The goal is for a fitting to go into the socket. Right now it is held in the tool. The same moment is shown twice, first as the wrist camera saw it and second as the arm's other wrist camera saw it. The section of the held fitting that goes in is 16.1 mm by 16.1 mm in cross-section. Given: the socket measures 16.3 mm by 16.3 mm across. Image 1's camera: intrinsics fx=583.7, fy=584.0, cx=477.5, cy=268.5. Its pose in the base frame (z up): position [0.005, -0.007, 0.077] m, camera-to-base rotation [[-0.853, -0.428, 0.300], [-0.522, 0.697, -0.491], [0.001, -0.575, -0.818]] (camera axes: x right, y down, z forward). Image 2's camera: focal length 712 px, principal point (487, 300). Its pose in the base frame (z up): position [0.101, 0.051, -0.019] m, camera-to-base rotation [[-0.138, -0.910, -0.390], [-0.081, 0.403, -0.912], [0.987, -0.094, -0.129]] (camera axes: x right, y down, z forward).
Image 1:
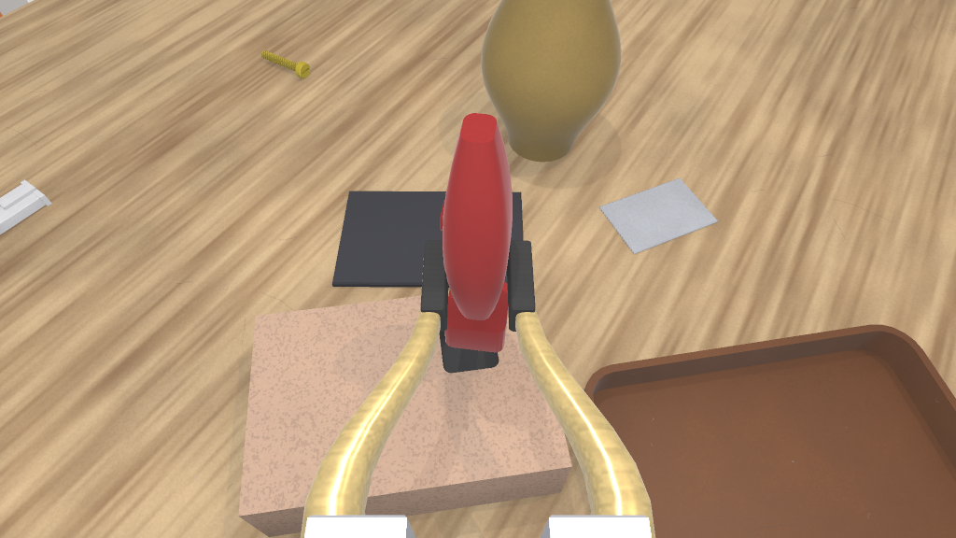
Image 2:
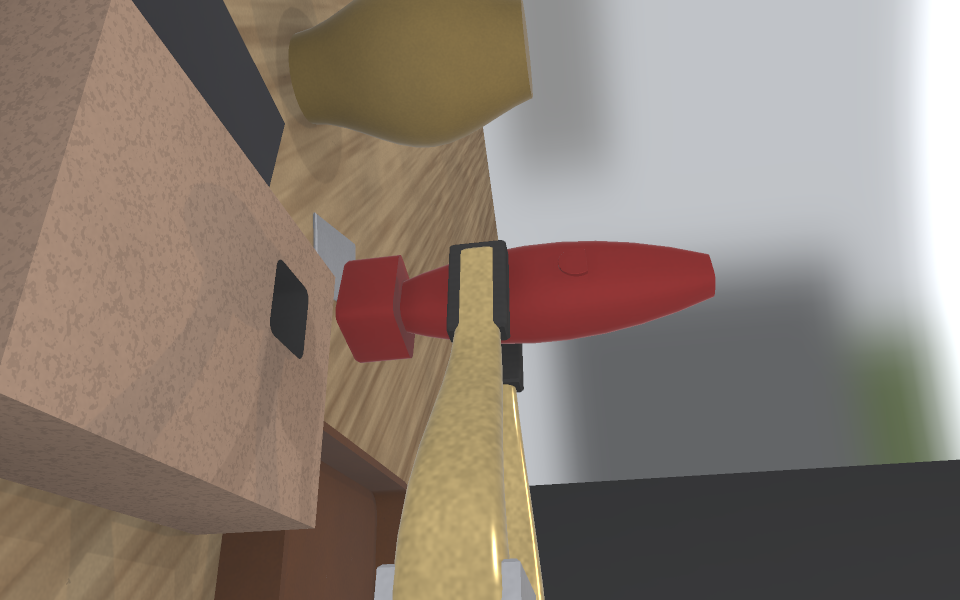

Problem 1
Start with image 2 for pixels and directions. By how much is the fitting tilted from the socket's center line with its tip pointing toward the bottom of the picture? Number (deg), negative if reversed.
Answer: 0
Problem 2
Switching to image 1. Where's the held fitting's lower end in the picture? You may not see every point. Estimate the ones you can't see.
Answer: (477, 325)
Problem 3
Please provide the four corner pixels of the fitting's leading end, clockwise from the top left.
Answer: (454, 299), (507, 305), (501, 353), (445, 346)
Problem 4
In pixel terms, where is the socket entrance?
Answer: (468, 345)
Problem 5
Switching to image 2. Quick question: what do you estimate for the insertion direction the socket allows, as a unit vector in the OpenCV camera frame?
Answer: [-0.99, 0.09, 0.13]
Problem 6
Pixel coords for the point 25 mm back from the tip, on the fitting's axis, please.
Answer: (473, 299)
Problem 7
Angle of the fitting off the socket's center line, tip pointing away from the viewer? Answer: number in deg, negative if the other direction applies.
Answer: -1
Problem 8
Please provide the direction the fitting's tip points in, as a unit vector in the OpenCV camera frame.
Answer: [-0.99, 0.10, 0.12]
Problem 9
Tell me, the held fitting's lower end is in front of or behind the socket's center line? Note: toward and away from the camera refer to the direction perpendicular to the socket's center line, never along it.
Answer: behind
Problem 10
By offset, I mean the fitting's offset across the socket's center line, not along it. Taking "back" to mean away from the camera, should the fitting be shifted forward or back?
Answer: forward
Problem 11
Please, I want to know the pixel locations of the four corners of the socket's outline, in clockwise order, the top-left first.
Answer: (277, 254), (309, 292), (302, 362), (268, 330)
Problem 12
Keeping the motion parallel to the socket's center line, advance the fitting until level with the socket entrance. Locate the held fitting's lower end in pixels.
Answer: (295, 317)
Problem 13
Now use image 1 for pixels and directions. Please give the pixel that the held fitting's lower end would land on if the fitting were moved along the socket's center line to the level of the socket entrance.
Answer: (477, 345)
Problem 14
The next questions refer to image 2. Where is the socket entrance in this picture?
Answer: (290, 310)
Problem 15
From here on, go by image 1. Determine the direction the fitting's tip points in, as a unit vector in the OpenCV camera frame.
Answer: [0.00, 0.58, 0.81]
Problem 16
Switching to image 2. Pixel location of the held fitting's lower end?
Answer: (351, 312)
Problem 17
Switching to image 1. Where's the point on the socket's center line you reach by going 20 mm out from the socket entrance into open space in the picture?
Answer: (467, 310)
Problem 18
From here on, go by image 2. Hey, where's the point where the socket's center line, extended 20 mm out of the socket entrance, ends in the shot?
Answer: (387, 300)
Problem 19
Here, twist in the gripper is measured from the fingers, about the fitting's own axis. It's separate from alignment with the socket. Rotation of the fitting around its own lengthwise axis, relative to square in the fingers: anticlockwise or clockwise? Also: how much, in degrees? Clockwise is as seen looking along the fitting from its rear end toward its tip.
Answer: 8° clockwise
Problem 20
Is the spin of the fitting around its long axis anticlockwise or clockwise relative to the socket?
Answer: clockwise
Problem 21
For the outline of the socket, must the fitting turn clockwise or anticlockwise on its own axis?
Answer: anticlockwise
